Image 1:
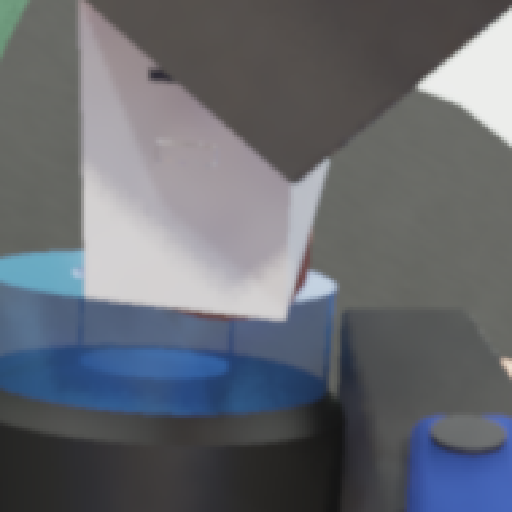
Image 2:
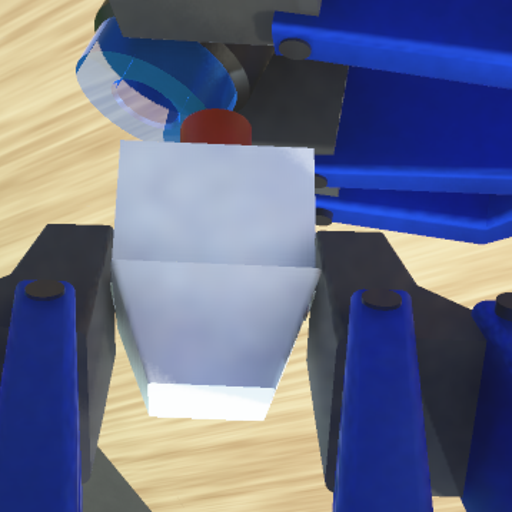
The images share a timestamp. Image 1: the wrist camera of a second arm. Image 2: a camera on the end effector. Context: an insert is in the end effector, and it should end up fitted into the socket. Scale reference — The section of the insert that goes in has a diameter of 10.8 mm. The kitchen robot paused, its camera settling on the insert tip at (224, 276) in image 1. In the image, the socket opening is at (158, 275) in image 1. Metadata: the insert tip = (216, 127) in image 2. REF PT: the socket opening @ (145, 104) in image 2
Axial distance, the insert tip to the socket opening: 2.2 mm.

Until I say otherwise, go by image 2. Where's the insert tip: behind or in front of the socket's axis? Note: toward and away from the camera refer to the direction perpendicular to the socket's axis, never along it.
In front
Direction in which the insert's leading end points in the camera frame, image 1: [0.00, 0.81, 0.59]
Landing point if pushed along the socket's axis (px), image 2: (222, 115)
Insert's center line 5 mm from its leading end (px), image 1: (226, 208)
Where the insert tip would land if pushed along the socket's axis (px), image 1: (222, 310)
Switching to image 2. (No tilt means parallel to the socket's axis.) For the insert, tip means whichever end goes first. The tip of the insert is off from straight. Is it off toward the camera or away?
away
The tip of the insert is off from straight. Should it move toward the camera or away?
toward
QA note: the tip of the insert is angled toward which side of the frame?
Left
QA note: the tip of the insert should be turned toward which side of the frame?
Right
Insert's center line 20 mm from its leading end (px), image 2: (213, 245)
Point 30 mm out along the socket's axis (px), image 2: (55, 259)
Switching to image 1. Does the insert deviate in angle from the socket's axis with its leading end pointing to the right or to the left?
Right
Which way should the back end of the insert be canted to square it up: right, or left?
It should be canted right.
